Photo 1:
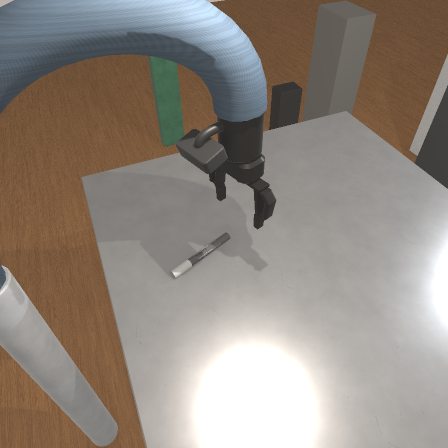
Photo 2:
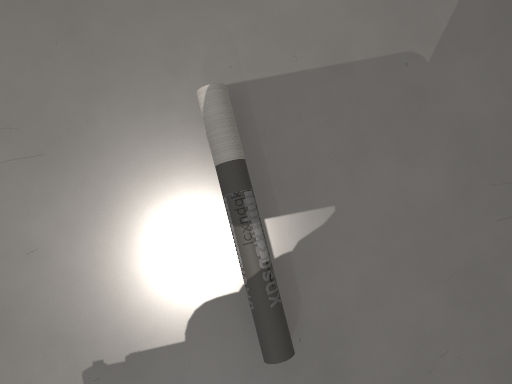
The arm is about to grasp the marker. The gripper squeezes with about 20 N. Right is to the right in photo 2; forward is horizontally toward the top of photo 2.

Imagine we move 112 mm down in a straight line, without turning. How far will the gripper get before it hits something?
About 94 mm
